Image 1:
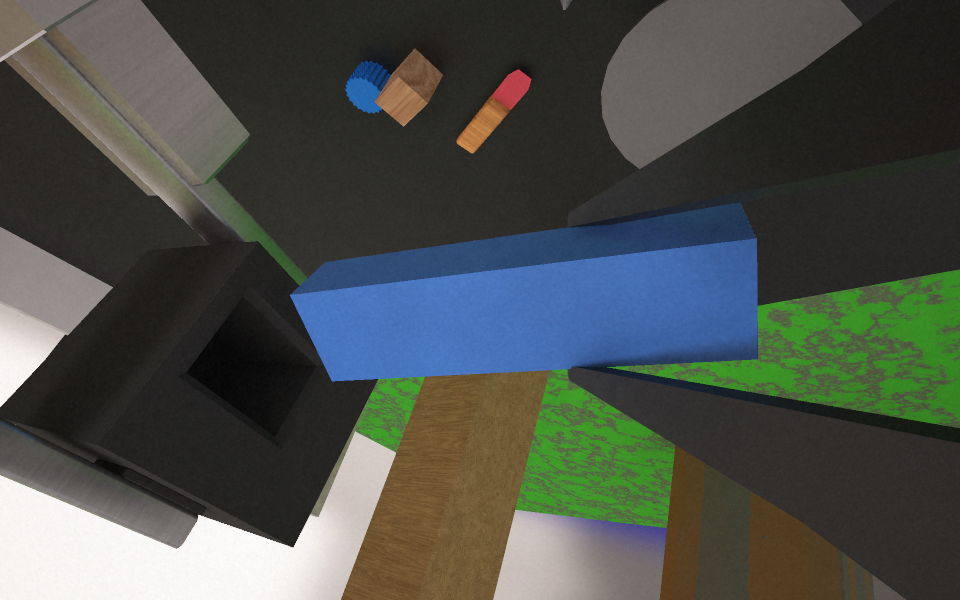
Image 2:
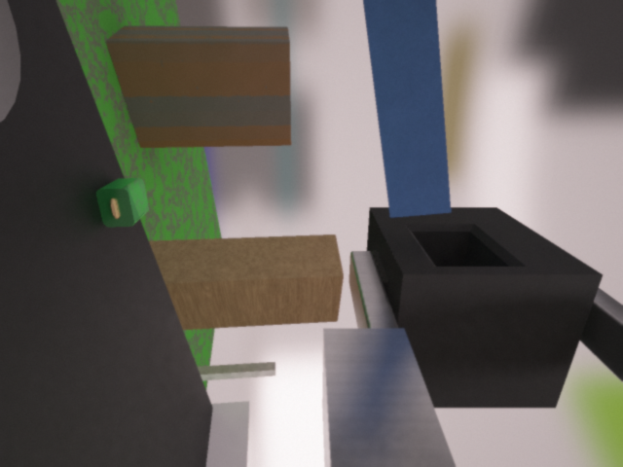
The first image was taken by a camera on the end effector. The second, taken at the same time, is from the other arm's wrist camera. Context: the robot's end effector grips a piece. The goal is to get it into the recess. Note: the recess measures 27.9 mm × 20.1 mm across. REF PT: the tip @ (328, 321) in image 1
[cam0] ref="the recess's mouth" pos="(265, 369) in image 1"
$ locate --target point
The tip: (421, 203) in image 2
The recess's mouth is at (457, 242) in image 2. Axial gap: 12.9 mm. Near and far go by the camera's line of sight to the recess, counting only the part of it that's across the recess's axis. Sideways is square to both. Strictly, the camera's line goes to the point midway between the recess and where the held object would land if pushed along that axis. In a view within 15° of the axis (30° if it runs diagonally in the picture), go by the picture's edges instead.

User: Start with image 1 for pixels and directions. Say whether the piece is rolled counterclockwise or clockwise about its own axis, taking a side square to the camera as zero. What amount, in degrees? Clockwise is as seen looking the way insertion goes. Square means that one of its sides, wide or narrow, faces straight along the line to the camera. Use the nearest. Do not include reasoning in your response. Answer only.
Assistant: 30 degrees counterclockwise
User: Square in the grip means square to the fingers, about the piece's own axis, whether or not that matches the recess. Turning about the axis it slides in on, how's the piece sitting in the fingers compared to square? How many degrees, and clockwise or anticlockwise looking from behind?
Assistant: 31 degrees anticlockwise
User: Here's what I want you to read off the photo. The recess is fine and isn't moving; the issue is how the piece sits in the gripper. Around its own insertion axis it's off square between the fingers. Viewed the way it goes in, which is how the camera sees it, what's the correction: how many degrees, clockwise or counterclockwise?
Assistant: 31 degrees clockwise
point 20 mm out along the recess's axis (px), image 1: (328, 375)
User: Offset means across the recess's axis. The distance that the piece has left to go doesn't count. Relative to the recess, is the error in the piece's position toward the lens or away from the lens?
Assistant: Away from the lens
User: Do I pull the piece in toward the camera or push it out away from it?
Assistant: Pull it in toward the camera, 5.2 mm.
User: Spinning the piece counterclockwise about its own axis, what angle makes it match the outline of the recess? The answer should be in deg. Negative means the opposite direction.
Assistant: 19
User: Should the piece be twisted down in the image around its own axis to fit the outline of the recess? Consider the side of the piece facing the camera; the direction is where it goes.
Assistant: yes
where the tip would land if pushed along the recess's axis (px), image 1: (289, 320)
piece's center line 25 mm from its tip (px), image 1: (427, 311)
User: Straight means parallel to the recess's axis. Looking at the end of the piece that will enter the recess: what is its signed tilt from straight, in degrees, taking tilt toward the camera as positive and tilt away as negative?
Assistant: 9°
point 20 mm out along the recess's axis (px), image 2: (468, 176)
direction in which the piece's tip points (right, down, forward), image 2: [0.19, 0.93, 0.31]
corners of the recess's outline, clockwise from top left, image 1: (248, 296), (322, 366), (280, 437), (192, 373)
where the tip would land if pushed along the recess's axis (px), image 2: (416, 244)
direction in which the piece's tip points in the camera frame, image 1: [-0.94, 0.10, 0.34]
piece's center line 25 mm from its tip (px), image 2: (412, 111)
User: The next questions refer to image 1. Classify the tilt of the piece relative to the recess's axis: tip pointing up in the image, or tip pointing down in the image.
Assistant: down
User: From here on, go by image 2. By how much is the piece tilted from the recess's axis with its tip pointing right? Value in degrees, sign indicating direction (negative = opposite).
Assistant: 12
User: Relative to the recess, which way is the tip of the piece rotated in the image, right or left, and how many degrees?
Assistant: Right, 12 degrees
